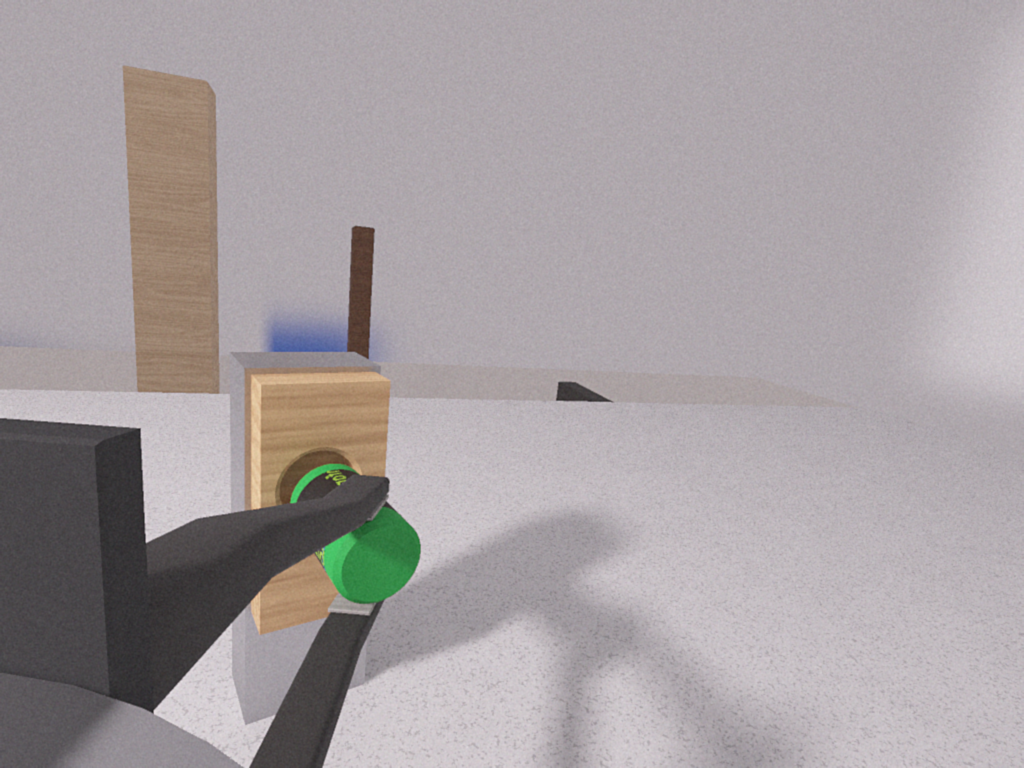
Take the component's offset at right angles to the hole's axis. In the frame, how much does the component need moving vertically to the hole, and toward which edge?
1 mm, toward the top edge
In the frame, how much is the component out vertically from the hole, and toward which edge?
1 mm, toward the bottom edge
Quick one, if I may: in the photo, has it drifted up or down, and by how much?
Down, 1 mm
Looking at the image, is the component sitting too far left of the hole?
No
